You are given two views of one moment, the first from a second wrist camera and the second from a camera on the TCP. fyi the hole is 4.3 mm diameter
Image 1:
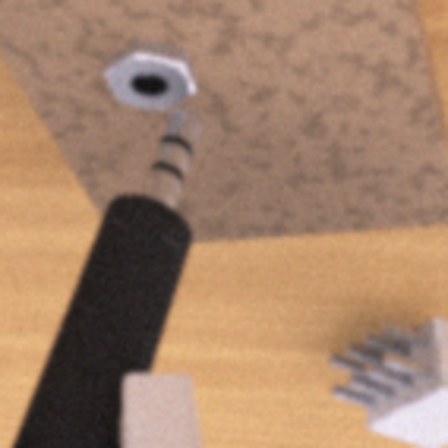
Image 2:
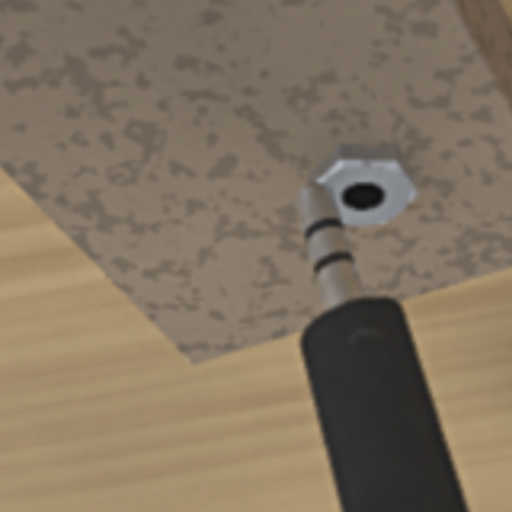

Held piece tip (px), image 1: (187, 116)
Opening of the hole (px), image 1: (149, 84)
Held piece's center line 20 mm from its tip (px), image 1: (130, 277)
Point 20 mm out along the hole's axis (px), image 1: (136, 263)
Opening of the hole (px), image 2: (363, 196)
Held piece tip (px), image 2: (312, 191)
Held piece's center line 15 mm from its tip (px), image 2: (355, 339)
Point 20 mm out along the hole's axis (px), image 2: (366, 397)
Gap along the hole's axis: 1.4 mm
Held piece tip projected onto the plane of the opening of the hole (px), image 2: (313, 179)
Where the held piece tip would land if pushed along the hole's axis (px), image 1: (188, 105)

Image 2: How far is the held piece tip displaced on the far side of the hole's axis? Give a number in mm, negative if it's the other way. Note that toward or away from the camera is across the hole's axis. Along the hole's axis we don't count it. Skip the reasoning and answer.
-2.7

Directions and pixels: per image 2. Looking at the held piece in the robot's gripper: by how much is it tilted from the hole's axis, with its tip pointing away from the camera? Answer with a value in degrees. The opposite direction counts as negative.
-3.2

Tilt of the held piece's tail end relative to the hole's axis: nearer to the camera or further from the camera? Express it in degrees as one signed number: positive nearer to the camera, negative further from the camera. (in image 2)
-3.2

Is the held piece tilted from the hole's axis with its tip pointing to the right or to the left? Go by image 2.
Left

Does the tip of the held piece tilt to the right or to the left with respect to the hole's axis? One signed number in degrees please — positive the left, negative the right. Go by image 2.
14.5

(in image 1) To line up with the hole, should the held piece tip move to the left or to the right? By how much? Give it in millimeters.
4.3 mm left
